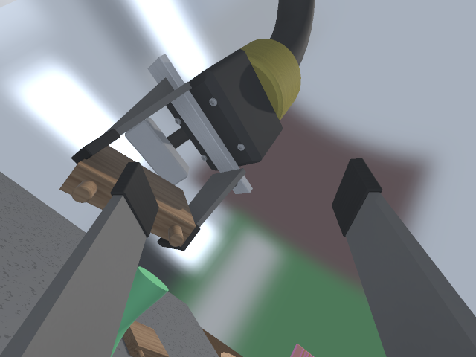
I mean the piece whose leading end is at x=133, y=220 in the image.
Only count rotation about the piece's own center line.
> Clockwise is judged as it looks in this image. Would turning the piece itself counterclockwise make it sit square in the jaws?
No
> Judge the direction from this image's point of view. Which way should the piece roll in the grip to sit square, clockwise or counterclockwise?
Clockwise
